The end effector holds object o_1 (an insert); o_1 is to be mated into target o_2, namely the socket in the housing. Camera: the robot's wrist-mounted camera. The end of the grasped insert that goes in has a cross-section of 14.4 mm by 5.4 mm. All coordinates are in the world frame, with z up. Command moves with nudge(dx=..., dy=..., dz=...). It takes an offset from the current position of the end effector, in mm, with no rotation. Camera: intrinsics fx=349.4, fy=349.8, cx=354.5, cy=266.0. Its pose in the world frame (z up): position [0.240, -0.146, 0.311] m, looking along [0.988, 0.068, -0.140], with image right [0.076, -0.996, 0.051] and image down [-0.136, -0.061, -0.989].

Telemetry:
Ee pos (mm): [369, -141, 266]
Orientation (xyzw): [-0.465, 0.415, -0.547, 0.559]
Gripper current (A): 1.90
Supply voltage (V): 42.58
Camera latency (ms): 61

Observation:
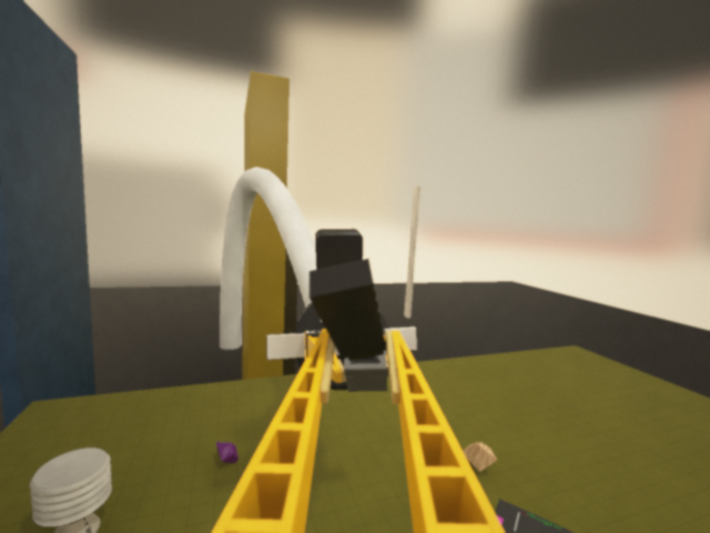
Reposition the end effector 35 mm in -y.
nudge(dx=0, dy=-35, dz=0)
